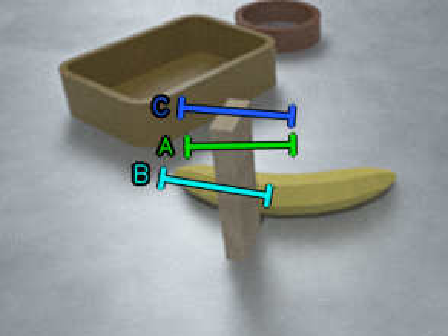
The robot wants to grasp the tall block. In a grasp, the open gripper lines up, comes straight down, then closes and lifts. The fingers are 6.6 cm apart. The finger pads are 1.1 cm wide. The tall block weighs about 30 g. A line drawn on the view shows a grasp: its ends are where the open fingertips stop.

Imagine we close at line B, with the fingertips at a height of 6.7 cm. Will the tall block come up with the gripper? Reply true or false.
false
